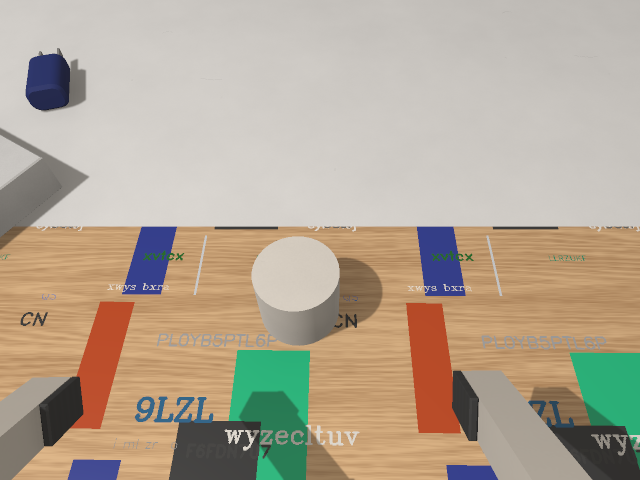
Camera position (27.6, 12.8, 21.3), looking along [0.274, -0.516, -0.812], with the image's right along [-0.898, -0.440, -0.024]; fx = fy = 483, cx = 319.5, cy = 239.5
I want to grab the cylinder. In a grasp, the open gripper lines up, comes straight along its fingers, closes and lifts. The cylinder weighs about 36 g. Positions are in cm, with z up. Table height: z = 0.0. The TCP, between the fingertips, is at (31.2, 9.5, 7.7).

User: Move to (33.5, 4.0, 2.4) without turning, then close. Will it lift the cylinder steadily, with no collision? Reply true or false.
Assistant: true

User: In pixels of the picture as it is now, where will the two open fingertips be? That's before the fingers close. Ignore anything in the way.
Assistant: (178, 298) and (414, 294)
